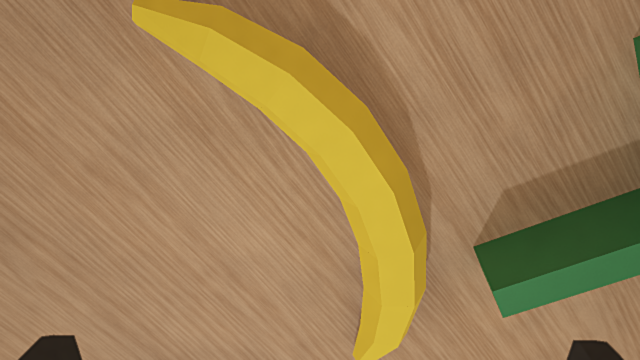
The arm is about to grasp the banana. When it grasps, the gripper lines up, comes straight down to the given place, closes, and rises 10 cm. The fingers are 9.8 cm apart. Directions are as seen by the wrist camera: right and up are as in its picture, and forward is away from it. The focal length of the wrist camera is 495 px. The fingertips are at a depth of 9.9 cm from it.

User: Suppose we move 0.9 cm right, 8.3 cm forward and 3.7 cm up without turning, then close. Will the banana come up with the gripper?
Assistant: No
